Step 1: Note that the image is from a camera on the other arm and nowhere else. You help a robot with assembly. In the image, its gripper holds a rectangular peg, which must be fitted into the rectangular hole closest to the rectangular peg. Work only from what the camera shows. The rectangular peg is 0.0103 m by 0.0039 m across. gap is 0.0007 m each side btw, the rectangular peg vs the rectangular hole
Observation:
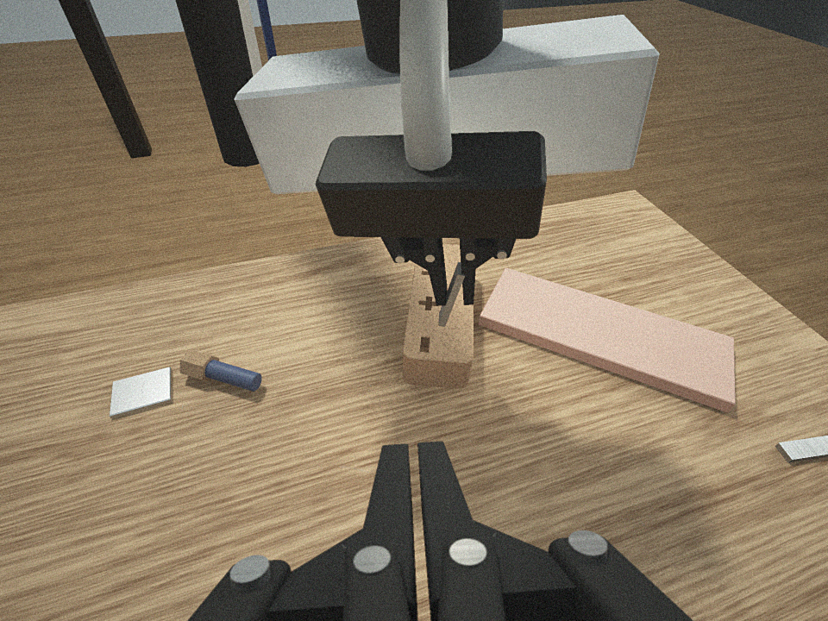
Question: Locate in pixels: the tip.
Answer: (442, 319)
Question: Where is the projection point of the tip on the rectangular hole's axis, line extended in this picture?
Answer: (425, 321)
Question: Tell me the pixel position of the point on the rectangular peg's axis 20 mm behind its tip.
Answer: (451, 295)
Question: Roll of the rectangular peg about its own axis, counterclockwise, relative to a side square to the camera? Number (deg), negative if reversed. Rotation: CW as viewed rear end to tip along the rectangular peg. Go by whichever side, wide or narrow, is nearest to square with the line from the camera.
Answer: +12
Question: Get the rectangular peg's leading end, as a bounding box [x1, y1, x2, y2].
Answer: [438, 312, 445, 327]
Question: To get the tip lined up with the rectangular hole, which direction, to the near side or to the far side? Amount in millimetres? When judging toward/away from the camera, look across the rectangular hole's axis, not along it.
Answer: 2.4 mm to the near side
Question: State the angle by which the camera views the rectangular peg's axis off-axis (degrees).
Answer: 45
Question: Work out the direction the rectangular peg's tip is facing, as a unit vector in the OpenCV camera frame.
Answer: [-0.21, 0.68, 0.71]
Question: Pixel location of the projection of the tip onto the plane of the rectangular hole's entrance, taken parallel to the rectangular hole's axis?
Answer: (440, 342)
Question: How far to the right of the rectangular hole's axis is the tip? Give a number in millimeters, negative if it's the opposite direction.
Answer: +9.2
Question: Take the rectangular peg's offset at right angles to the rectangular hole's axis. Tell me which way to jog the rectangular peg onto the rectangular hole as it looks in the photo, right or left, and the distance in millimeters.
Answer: Left, 9.2 millimeters
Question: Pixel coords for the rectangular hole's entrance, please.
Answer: (424, 343)
